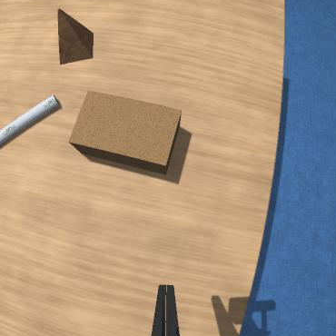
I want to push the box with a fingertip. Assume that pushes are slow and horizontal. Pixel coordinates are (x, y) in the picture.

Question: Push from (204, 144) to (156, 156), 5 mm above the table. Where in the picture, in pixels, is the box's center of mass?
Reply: (127, 132)

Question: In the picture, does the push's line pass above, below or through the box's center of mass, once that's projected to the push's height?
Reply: Below it

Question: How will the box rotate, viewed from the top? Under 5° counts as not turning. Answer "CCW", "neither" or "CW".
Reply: CW
